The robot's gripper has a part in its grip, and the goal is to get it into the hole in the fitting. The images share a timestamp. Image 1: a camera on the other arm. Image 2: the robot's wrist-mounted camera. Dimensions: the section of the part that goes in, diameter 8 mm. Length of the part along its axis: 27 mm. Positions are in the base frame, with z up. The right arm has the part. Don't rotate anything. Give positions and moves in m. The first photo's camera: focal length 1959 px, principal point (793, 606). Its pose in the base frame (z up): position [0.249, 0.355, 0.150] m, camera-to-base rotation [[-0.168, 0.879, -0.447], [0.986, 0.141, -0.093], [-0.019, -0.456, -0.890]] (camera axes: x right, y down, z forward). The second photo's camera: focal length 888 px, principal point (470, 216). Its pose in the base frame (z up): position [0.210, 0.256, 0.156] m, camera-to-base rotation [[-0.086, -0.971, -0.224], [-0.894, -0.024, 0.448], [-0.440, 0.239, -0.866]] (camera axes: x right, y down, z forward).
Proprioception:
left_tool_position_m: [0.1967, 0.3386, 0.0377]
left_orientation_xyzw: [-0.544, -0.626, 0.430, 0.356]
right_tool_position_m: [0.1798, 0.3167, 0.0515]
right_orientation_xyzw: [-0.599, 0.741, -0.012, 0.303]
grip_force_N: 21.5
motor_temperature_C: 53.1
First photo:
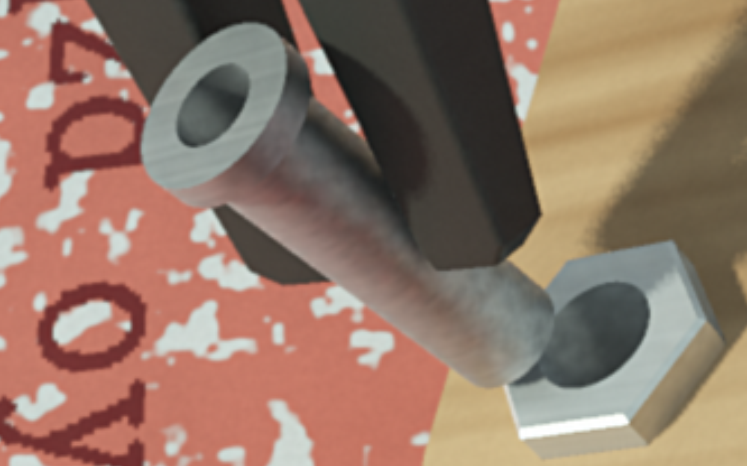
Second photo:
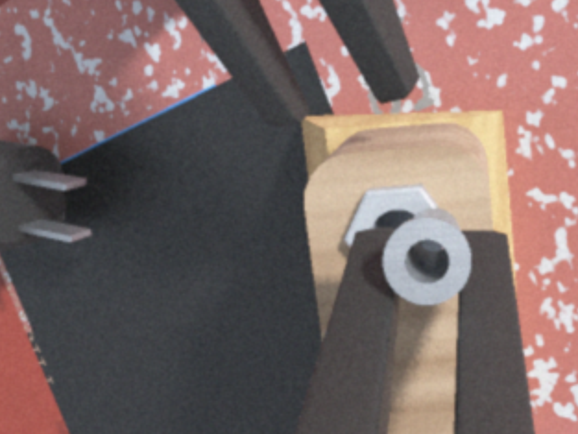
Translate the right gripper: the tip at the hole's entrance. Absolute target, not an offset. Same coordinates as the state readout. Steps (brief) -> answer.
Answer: Now at [0.1798, 0.3167, 0.0515]
Move by [-0.0004, 0.0060, 0.0007]
x: 0.1798 - 0.0004 = 0.1794
y: 0.3167 + 0.0060 = 0.3227
z: 0.0515 + 0.0007 = 0.0522
So: [0.1794, 0.3227, 0.0522]
